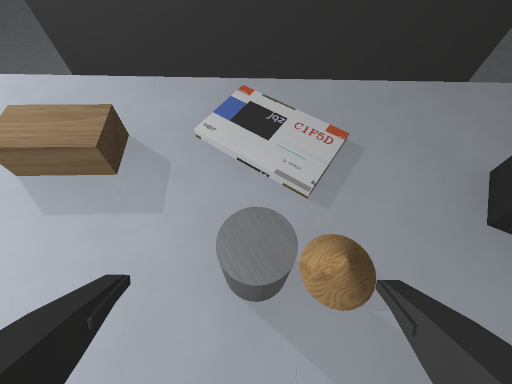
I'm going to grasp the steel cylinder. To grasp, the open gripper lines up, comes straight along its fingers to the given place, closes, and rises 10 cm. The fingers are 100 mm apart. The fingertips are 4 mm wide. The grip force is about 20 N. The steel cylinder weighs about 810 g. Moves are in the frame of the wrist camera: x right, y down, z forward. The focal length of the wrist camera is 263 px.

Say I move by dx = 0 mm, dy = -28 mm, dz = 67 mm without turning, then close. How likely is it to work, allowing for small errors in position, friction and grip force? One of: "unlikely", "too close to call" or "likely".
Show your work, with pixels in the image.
Open fingertips: (178, 203) and (329, 207)
Their height above the table: 52 mm
Way in: clear.
The fingers overlap it by 7 mm from their tips.
They meet a corner or a slope.
That's too steep for friction to hold.
Answer: unlikely

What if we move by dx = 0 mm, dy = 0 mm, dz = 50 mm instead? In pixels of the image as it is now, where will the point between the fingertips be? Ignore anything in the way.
(254, 253)

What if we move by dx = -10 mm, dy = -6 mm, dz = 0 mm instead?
(229, 267)
